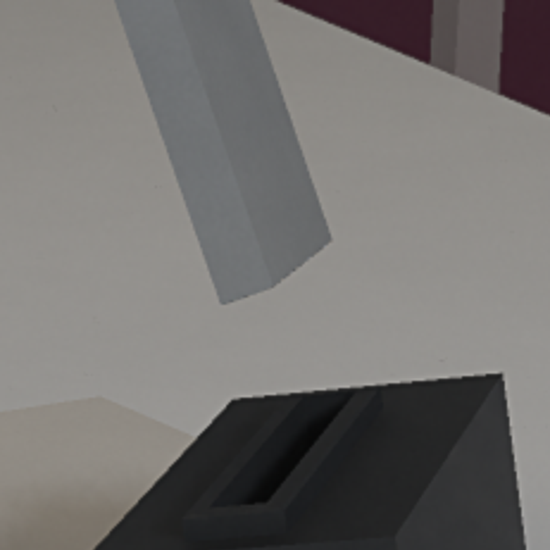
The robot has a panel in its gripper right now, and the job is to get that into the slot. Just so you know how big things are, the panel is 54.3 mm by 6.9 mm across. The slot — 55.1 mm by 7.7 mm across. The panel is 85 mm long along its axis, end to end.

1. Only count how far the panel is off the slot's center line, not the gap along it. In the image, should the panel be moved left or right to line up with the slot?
Left

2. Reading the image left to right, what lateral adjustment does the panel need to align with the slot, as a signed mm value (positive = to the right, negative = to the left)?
-3 mm

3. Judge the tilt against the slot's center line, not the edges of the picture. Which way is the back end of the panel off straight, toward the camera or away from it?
Away from the camera, by 7°.

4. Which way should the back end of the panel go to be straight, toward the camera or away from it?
Toward the camera, by 7°.

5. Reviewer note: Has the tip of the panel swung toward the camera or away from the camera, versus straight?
The tip has swung 7° toward the camera.

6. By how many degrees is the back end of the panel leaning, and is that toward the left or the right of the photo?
11°, toward the left.

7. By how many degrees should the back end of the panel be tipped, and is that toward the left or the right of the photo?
11°, toward the right.
